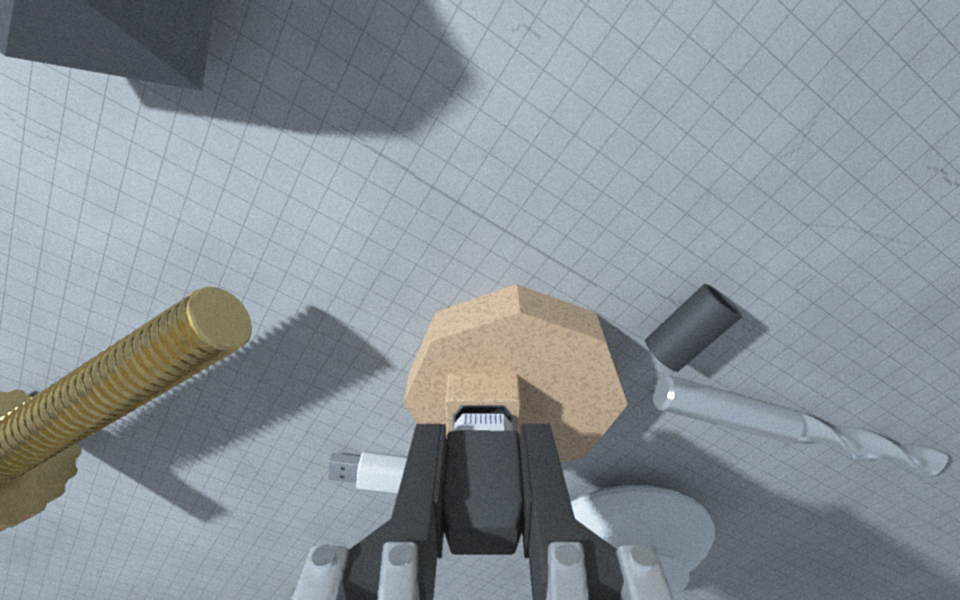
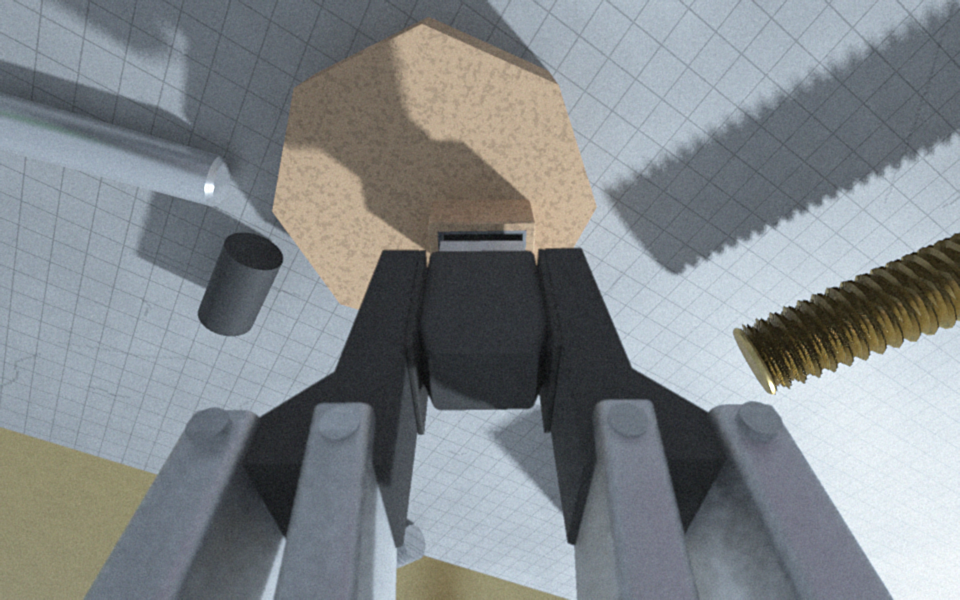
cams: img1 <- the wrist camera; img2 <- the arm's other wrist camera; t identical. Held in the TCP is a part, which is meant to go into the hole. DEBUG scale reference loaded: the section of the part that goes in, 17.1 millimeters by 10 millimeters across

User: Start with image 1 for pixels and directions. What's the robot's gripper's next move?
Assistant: It's lined up and straight, so push it straight in.
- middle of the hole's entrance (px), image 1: [483, 418]
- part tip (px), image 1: [483, 425]
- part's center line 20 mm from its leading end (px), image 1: [483, 482]
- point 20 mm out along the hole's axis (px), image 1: [482, 474]
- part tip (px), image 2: [482, 261]
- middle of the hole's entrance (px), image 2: [482, 255]
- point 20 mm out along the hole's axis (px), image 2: [483, 309]
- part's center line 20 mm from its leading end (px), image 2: [482, 318]
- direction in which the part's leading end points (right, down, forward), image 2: [-0.01, -0.56, 0.83]
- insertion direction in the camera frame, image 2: [-0.01, -0.56, 0.83]
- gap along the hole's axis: 2.6 mm
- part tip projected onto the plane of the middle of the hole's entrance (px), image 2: [481, 255]
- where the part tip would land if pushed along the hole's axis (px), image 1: [483, 418]
